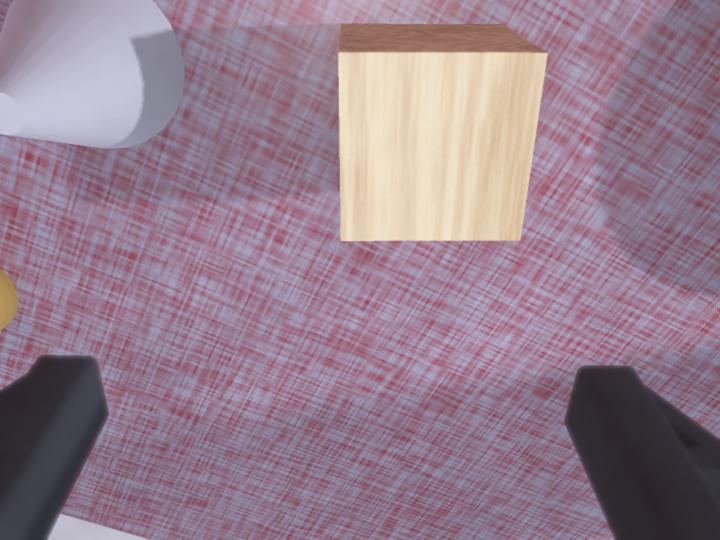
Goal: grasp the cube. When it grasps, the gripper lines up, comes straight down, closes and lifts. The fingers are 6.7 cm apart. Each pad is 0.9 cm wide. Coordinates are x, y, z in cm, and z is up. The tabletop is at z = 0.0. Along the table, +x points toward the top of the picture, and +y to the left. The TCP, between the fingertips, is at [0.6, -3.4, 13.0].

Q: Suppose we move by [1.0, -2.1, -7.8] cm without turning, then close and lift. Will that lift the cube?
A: No

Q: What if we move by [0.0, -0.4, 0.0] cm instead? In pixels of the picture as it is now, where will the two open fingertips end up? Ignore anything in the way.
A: [133, 386] and [597, 394]

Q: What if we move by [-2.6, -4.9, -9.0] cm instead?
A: [397, 254] and [624, 259]

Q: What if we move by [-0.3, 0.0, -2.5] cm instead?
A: [156, 307] and [524, 315]
